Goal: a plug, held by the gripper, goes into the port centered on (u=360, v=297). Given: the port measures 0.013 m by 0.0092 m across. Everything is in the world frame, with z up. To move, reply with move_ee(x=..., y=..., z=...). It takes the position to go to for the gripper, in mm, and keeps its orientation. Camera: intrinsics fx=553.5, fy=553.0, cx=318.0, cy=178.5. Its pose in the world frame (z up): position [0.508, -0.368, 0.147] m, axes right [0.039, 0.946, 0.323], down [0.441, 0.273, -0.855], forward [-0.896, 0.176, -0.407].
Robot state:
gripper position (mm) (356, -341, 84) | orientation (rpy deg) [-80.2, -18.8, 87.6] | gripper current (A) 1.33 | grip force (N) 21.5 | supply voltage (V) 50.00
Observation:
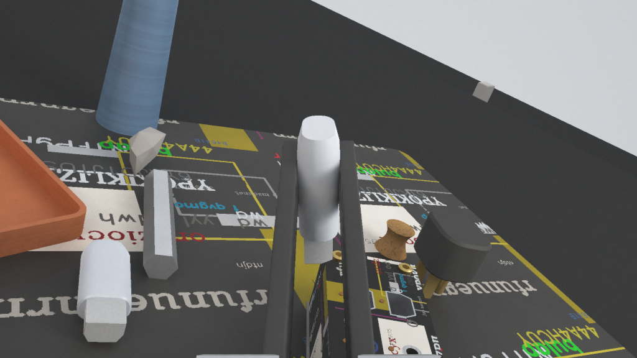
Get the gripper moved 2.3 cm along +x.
move_ee(x=379, y=-341, z=84)

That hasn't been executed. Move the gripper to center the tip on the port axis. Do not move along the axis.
move_ee(x=342, y=-318, z=86)
